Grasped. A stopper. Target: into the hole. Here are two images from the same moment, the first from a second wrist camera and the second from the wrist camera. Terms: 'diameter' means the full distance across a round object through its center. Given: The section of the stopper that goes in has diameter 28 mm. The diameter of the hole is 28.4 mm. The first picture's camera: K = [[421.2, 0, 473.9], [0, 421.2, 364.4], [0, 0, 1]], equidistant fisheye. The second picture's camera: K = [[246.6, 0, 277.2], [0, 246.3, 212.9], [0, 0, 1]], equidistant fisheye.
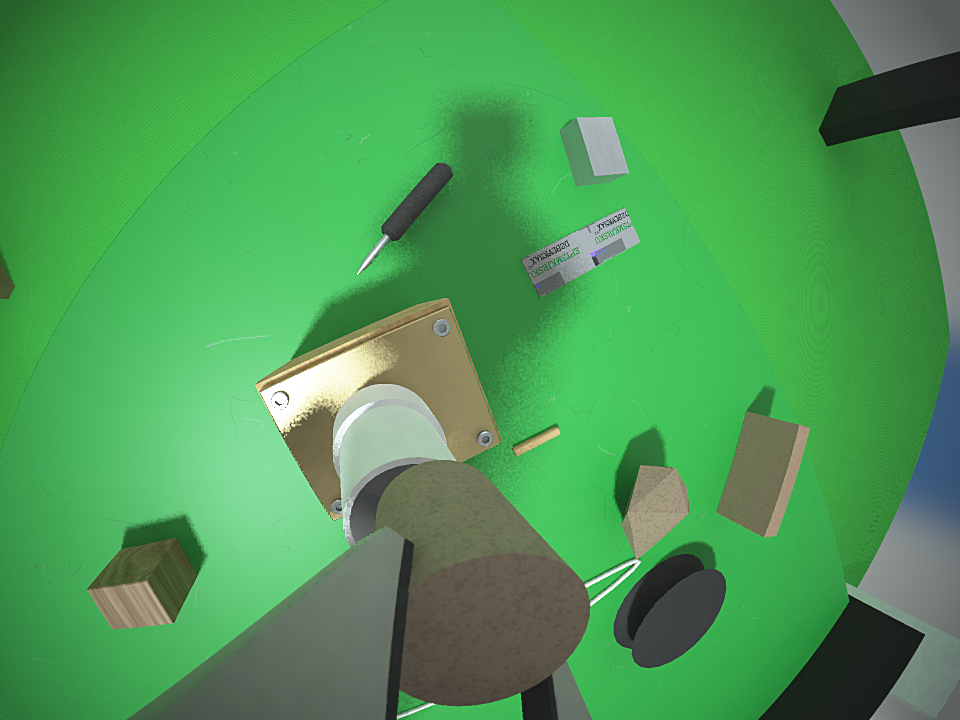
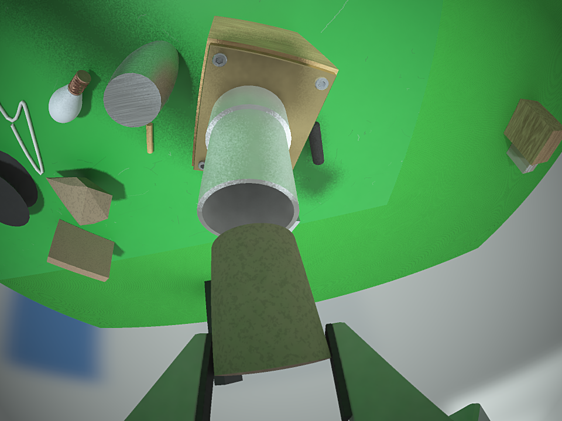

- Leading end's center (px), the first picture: x=439, y=518
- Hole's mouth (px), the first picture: x=412, y=520
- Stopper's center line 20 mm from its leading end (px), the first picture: x=461, y=573
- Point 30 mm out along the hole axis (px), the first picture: x=446, y=611
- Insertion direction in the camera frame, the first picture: [-0.31, -0.20, 0.93]
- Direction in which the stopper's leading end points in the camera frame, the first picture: [-0.25, -0.14, 0.96]
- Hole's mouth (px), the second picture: x=248, y=215
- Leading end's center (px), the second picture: x=253, y=248
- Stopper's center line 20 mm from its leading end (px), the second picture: x=263, y=310
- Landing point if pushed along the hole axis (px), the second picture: x=253, y=227
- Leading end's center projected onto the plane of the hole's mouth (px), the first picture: x=431, y=499

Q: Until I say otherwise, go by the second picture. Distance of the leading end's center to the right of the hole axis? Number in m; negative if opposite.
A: 0.0015

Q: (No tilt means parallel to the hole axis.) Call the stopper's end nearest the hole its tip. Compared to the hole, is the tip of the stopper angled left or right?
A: Left.

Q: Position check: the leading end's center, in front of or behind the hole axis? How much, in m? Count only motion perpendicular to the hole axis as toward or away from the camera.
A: 0.0063 m behind
